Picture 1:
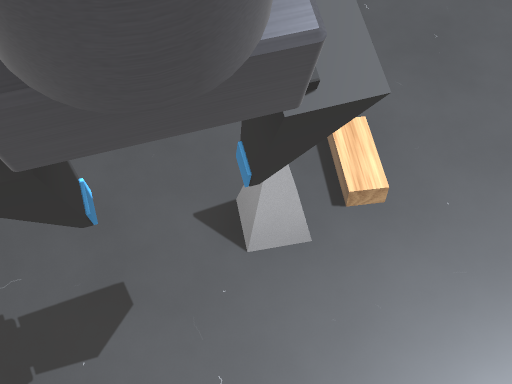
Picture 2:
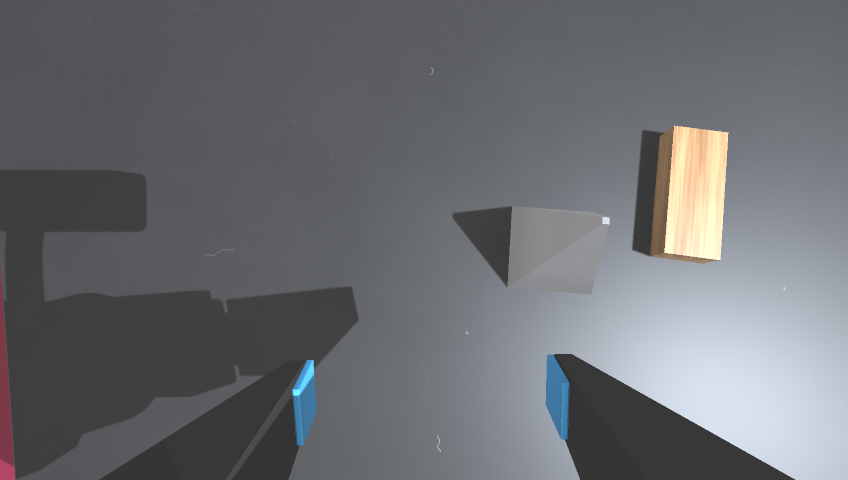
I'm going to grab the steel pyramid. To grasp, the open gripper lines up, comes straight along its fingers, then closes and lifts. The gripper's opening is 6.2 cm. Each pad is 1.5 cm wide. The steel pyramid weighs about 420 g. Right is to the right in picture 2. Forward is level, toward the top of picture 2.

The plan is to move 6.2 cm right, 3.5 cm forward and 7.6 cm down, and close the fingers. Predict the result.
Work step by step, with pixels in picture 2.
Open fingertips: (504, 275) and (653, 271)
Their height above the table: 4.8 cm
Way in: clear.
The fingers overlap it by 0.2 cm from their tips.
They only catch its edge, so the first finger pushes it aside.
Answer: A finger catches its edge, and pushes it aside.

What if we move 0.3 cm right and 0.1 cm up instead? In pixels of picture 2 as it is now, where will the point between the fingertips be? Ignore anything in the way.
(442, 382)

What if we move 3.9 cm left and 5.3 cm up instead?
(202, 420)

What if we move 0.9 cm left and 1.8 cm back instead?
(396, 451)

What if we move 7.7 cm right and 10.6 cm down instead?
(596, 353)

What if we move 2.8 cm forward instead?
(430, 277)

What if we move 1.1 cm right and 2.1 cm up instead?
(477, 393)

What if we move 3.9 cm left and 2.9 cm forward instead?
(289, 275)
